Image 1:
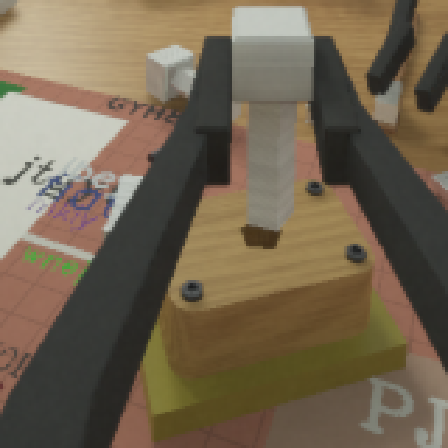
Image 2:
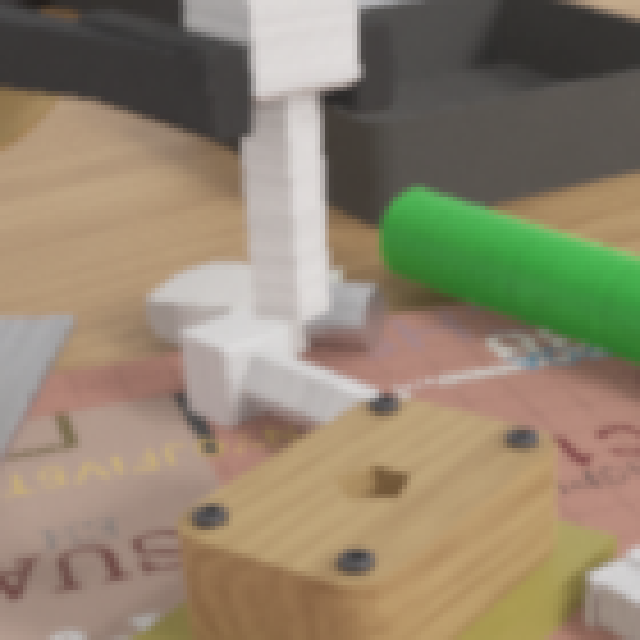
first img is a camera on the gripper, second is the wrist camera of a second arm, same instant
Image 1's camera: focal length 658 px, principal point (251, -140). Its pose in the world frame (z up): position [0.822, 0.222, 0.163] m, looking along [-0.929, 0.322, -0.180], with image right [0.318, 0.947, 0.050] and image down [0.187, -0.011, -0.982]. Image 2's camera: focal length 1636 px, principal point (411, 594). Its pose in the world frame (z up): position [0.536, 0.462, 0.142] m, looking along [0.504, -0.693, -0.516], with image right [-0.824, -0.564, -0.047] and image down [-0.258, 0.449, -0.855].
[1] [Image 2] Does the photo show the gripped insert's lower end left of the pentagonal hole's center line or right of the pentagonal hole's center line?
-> left
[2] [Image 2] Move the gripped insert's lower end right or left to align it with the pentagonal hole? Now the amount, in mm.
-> right, 11 mm
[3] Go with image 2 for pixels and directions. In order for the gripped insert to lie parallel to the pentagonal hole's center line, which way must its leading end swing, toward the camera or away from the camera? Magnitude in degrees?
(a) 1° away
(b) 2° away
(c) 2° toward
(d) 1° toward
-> b
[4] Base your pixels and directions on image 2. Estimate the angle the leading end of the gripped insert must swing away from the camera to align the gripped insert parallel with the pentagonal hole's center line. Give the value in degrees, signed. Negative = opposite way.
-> 2
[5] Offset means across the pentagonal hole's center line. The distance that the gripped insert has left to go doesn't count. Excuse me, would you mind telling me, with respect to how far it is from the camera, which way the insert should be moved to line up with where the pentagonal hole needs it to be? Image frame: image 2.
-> Nearer the camera
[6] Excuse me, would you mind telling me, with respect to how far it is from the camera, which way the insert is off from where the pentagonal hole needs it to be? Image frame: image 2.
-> Too far from the camera
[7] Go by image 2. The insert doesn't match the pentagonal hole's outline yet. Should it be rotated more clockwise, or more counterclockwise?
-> It should be rotated more counterclockwise.
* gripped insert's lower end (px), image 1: (268, 212)
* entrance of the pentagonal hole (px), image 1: (261, 234)
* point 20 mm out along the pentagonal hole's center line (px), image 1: (264, 169)
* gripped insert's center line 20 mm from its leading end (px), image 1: (269, 138)
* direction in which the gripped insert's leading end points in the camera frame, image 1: [-0.01, 0.98, 0.19]
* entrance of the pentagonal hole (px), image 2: (373, 482)
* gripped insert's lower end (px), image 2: (288, 310)
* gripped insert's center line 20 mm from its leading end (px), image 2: (280, 182)
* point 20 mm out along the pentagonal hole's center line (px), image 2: (365, 362)
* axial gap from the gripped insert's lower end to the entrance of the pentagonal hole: 23 mm
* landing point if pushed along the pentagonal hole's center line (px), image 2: (300, 441)
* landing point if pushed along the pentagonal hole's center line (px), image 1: (263, 293)
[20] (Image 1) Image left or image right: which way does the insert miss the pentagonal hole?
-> Image right
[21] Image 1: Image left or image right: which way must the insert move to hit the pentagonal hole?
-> Image left
